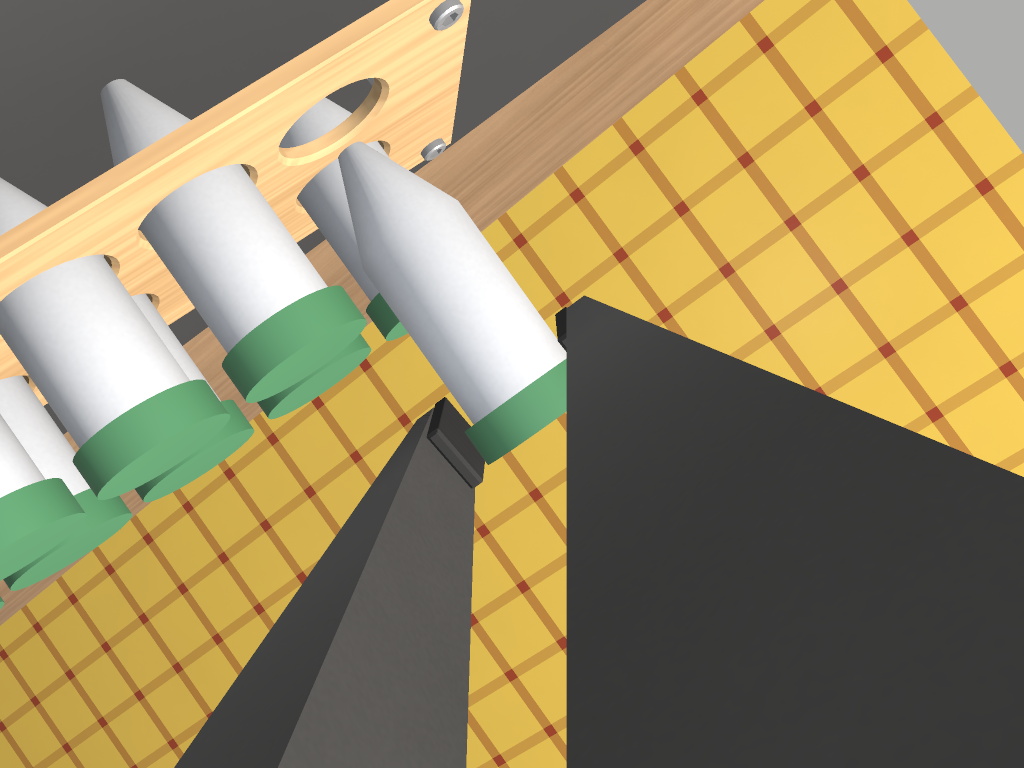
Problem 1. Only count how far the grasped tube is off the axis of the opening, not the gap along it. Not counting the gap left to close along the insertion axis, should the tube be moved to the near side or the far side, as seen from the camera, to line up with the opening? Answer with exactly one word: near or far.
far
